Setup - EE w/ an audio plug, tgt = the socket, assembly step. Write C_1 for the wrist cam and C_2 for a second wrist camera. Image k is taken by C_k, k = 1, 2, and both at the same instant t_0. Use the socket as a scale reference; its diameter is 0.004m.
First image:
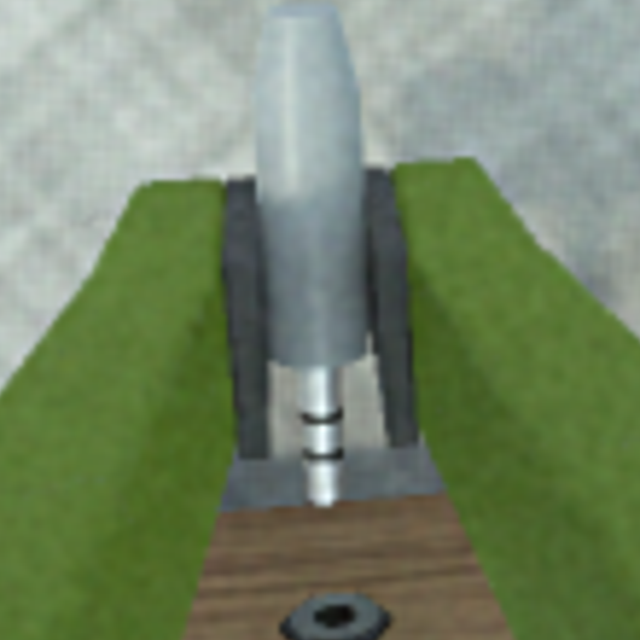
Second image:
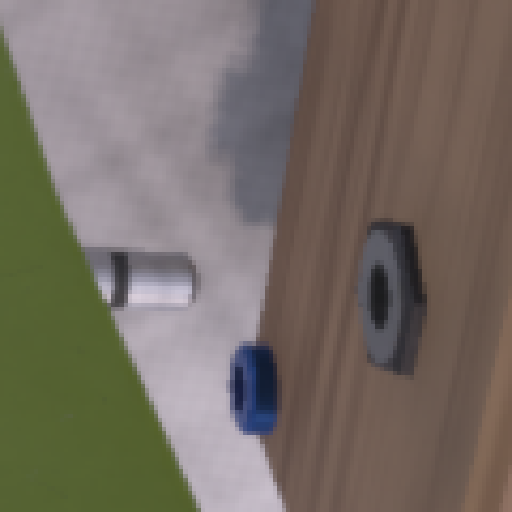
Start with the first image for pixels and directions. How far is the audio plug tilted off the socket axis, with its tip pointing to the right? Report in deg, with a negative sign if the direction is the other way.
-2
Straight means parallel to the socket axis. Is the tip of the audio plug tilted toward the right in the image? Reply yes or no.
no
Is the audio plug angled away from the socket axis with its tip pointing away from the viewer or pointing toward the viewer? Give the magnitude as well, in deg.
Away, 1 degree
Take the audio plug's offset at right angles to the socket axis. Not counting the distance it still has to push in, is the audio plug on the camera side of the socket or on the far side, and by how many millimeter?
On the far side, 0.7 mm.
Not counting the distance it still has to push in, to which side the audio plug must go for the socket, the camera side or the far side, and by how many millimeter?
To the camera side, 0.7 mm.
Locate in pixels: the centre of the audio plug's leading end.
[325, 498]
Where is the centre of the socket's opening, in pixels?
[335, 616]
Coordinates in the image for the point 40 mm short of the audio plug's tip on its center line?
[303, 47]
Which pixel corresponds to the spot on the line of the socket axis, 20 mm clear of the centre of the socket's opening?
[319, 405]
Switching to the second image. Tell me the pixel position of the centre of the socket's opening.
[379, 296]
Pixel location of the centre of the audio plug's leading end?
[192, 282]
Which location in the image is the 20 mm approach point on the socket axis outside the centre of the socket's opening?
[43, 283]
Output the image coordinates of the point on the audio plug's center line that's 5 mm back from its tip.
[109, 278]
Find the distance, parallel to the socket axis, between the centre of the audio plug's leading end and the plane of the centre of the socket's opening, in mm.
11.0 mm
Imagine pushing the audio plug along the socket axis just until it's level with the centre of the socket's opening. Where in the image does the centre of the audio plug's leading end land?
[376, 289]
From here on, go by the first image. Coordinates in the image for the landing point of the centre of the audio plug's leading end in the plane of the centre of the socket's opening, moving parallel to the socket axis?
[334, 612]
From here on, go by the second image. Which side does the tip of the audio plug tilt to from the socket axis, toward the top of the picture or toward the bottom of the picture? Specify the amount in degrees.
Down, 1 degree
